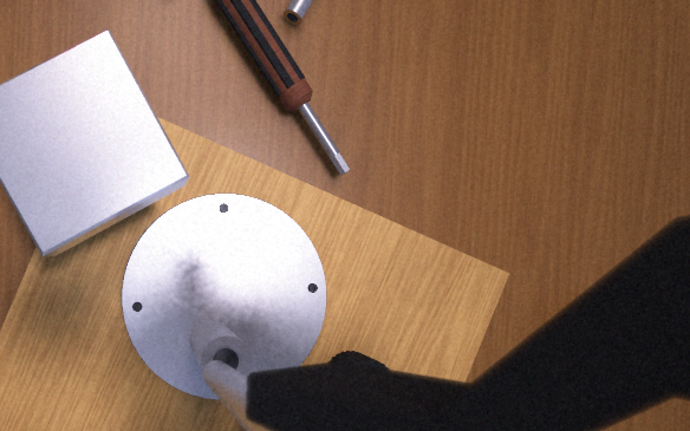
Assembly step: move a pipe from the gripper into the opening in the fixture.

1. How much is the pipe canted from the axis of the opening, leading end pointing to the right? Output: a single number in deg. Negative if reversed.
0
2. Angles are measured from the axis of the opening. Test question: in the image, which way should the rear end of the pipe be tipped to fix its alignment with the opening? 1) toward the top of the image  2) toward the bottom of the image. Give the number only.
2
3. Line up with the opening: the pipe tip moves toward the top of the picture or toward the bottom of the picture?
Up
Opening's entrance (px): (226, 362)
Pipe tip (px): (216, 374)
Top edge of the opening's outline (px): (226, 348)
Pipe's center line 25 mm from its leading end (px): (228, 384)
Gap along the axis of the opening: 12 mm
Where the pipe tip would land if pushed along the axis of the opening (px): (212, 366)
